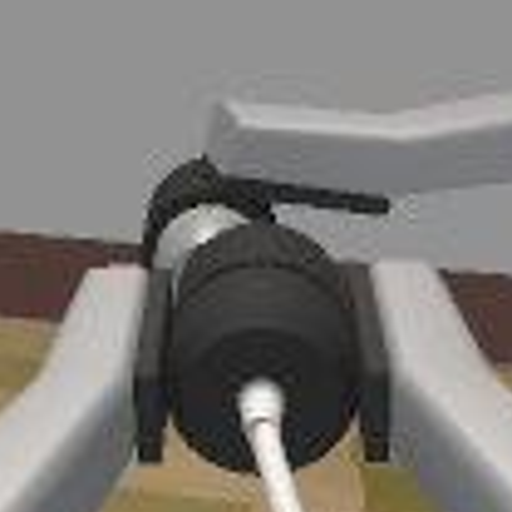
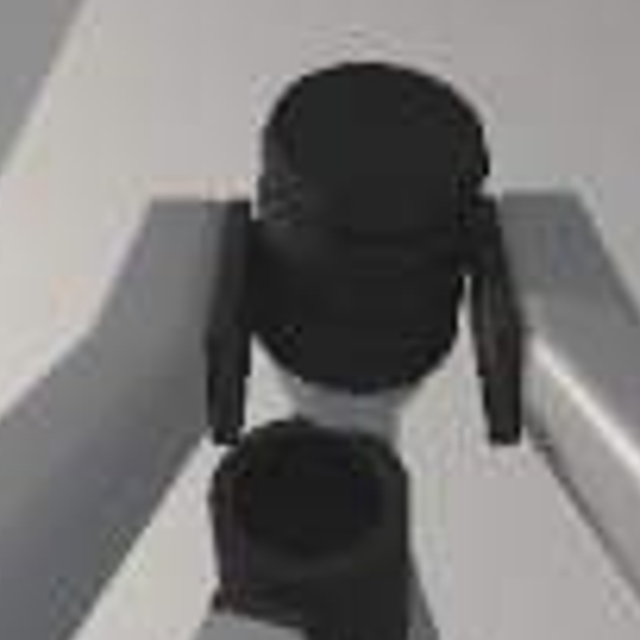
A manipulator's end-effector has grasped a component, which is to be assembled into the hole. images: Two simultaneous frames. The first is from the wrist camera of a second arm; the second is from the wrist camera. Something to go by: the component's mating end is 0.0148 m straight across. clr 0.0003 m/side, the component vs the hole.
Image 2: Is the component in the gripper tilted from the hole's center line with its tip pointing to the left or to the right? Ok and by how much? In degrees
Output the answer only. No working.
6 degrees left

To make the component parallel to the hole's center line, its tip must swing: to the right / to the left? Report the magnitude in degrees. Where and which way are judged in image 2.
6 degrees right

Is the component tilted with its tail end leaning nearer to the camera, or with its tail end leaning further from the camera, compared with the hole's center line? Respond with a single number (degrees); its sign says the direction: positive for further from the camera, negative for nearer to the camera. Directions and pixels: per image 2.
0

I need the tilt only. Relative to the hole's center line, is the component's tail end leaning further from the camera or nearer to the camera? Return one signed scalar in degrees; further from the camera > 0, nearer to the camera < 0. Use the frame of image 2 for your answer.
0

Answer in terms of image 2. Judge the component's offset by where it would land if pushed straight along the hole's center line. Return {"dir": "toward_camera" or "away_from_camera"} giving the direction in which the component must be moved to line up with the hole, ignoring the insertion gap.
{"dir": "toward_camera"}

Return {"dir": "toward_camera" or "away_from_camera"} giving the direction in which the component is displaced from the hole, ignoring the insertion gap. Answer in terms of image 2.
{"dir": "away_from_camera"}
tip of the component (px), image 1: (210, 283)
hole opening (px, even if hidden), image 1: (259, 300)
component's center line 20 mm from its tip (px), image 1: (210, 239)
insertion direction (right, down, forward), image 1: [-0.05, 0.36, -0.93]
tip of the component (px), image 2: (344, 386)
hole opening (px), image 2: (309, 493)
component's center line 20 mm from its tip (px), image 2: (363, 237)
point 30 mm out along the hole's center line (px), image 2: (297, 278)
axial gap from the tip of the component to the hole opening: 9.7 mm
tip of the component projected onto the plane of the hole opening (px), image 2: (346, 450)
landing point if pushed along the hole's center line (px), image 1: (208, 316)
